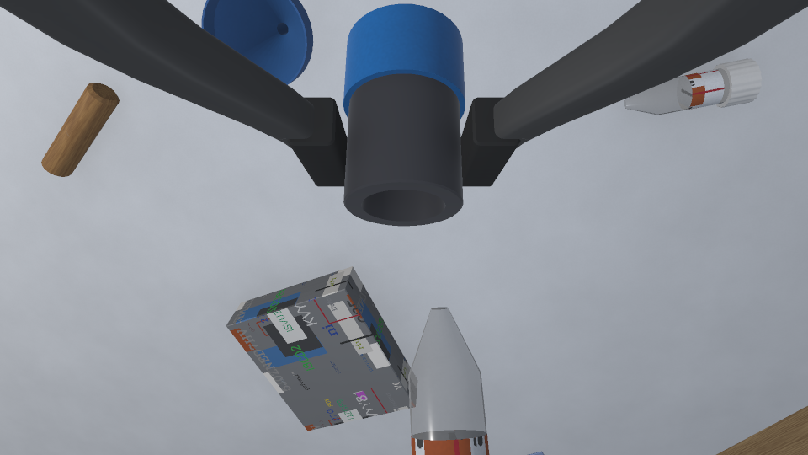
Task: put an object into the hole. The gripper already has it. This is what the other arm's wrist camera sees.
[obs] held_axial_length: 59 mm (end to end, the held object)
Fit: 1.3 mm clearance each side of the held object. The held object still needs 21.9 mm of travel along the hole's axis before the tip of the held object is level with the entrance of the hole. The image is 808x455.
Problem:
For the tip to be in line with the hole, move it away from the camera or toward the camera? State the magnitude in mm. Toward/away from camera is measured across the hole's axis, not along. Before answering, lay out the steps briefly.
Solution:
Tip at [439, 308], hole at [403, 206]
Gap along the axis ≈ 21.9 mm
Pushed straight in, it lands at [438, 226]
Its miss has a component of 19.6 px away from the camera
Scale that way ≈ 1.39 px/mm
Offset = 19.6 / 1.39 = 14.1 mm
Final answer: 14.1 mm toward
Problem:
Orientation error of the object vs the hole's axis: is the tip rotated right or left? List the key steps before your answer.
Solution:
Tip at [439, 308]
30 mm back along its center line: [449, 439]
If it were straight, that would be at [442, 439]
The difference has a component of 7.3 px right
At about 4.36 px/mm, that's 7.3 / 4.36 = 1.7 mm
Its tail end leans asin(1.7 / 30) = 3° that way, so its tip points left
Final answer: left
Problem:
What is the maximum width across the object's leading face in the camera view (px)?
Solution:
17
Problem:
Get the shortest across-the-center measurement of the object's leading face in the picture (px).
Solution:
2
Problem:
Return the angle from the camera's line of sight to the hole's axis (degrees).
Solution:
68
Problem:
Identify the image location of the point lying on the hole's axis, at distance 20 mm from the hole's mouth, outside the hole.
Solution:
[402, 289]
